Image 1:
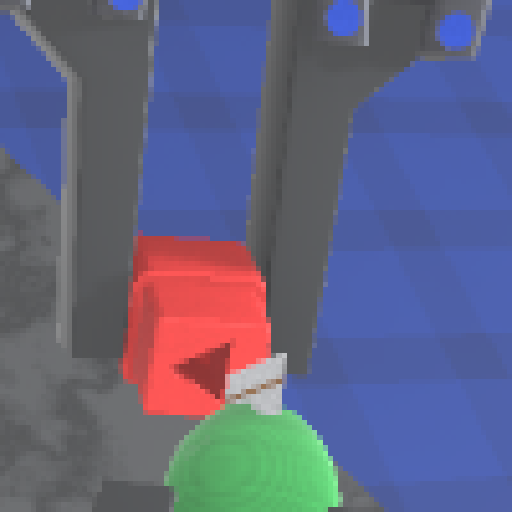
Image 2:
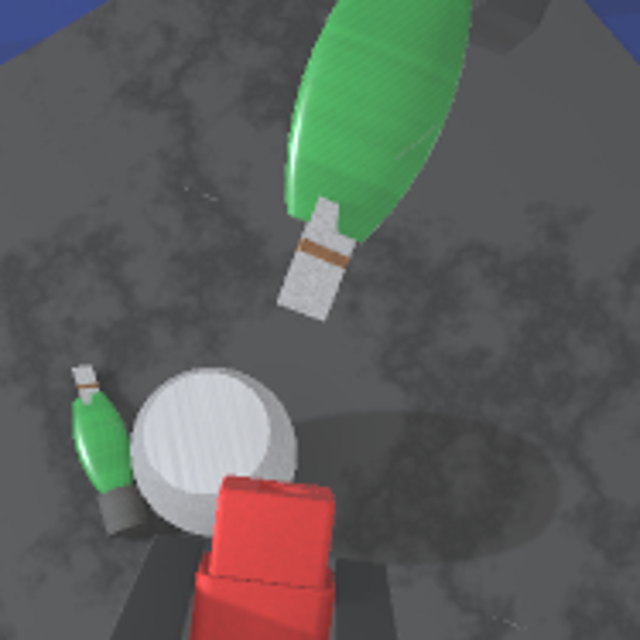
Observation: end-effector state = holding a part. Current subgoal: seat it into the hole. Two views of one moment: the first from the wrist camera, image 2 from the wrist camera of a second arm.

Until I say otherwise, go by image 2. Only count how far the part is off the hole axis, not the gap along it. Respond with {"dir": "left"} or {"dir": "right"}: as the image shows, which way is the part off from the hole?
{"dir": "left"}
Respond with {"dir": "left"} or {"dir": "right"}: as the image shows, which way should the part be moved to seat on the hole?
{"dir": "right"}
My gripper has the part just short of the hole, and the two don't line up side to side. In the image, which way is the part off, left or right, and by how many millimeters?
Left, 0.9 mm
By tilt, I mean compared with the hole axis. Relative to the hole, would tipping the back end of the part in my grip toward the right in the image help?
No
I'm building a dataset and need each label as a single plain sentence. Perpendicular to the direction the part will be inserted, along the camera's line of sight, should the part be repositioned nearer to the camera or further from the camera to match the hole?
It should be repositioned further from the camera.
